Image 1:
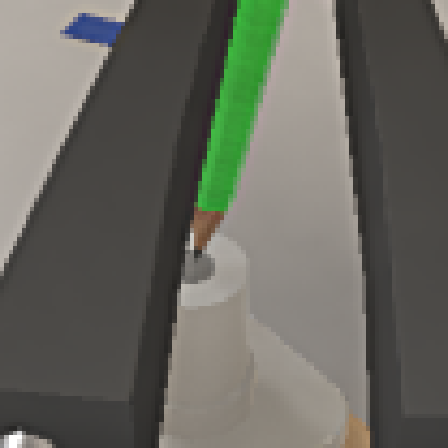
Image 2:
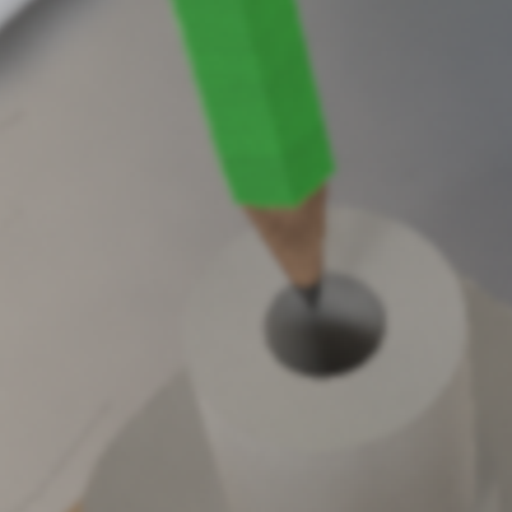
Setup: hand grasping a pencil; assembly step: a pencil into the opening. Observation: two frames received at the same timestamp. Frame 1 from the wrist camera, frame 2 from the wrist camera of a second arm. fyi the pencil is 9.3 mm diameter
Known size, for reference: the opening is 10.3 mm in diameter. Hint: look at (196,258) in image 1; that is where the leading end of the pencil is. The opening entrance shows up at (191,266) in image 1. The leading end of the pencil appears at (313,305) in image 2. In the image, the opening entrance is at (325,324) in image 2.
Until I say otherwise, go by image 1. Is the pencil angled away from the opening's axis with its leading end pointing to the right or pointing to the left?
left

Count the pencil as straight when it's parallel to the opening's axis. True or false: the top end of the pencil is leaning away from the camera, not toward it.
True

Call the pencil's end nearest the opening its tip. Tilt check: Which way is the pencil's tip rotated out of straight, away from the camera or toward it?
The tip is rotated 2.2° toward the camera.

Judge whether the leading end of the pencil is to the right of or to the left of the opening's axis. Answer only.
right

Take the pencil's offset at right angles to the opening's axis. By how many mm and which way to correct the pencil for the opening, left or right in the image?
1 mm left

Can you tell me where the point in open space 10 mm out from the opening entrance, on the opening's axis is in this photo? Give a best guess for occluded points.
(190,230)

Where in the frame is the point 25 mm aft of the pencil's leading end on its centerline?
(221,162)

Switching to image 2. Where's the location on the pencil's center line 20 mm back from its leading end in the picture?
(267,131)

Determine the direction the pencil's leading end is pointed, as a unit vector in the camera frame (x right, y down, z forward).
[0.05, 0.67, 0.74]

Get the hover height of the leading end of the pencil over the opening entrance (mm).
2

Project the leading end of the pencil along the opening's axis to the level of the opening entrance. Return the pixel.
(315,315)

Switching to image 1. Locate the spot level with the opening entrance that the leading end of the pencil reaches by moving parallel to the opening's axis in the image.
(196,264)
